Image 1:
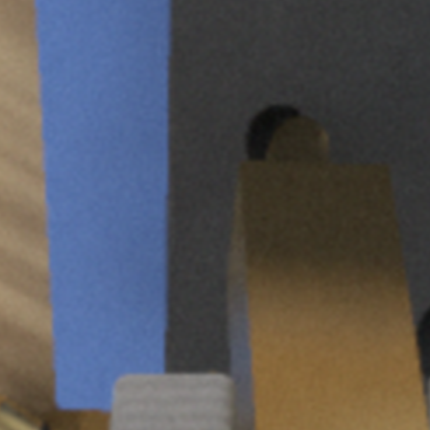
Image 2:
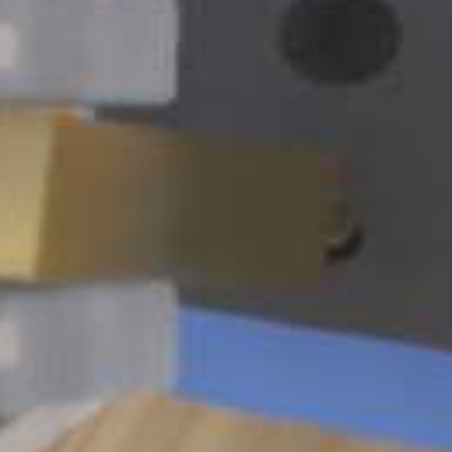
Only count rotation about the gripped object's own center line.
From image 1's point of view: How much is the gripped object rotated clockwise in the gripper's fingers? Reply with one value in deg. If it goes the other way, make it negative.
7

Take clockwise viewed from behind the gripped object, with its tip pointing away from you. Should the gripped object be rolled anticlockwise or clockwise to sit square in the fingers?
Anticlockwise

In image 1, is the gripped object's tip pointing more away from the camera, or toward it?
Away

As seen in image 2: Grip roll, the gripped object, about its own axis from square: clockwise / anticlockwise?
Clockwise

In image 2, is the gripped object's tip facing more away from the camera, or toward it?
Away
